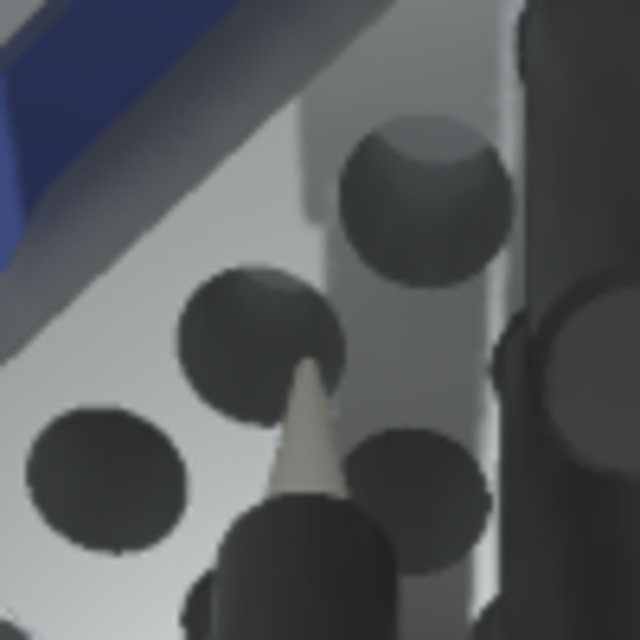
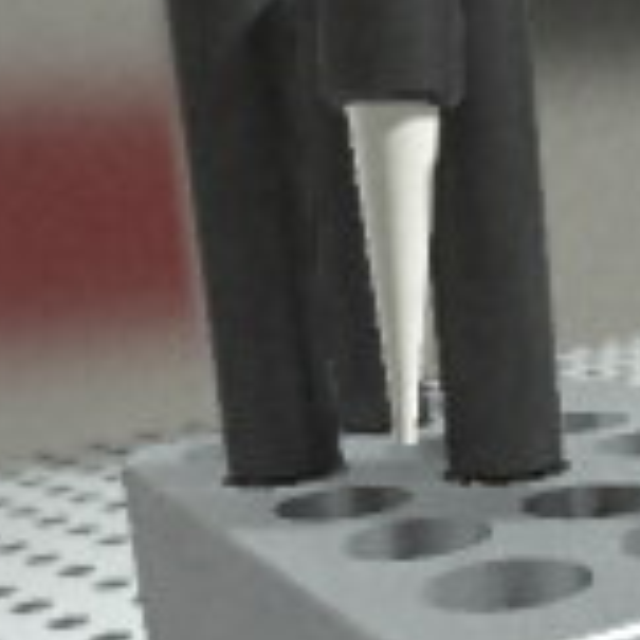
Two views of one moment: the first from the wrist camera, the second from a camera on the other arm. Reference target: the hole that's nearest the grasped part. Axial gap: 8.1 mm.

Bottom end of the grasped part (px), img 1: [308, 368]
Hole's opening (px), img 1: [260, 348]
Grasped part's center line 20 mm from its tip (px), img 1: [307, 486]
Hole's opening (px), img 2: [415, 538]
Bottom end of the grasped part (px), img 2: [405, 444]
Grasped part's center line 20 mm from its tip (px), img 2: [397, 233]
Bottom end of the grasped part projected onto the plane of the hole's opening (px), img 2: [414, 524]
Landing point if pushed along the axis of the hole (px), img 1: [315, 329]
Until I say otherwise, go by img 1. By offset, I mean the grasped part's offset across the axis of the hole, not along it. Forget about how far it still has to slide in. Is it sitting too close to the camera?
Yes
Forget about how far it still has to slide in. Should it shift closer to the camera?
No
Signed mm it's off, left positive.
-4.2 mm
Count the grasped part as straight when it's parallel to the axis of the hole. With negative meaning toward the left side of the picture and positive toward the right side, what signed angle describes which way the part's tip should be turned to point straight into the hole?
+4°
